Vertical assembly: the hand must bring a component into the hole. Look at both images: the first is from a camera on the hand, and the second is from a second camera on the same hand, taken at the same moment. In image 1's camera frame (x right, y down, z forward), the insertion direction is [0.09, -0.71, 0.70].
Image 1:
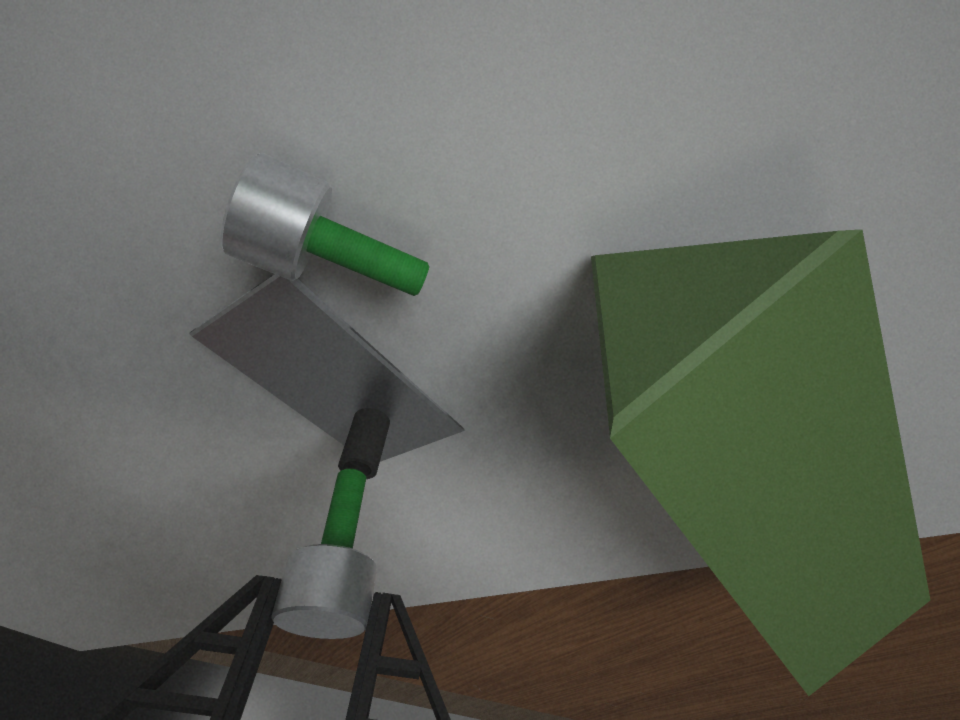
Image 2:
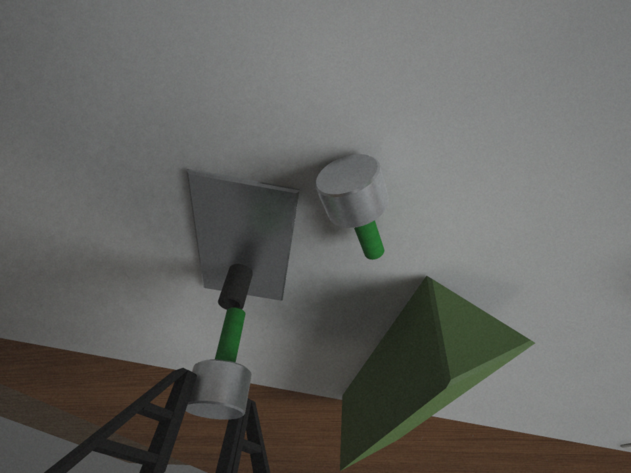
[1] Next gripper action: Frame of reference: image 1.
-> Tilt the component's tail end 4 degrees left, pivoting on its tip. Move the component 1 mm right and 4 mm away from the camera. Then push it straight in.
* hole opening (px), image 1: (357, 469)
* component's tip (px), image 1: (352, 474)
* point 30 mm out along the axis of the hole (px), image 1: (317, 604)
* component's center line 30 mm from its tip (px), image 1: (320, 622)
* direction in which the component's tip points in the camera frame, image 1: [0.02, -0.72, 0.69]
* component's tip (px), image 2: (236, 311)
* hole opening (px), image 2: (230, 304)
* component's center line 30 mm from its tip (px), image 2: (214, 410)
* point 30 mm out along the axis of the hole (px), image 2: (202, 394)
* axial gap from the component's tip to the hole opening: 4 mm
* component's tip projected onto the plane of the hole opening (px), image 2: (239, 300)
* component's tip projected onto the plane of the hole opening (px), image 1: (357, 458)
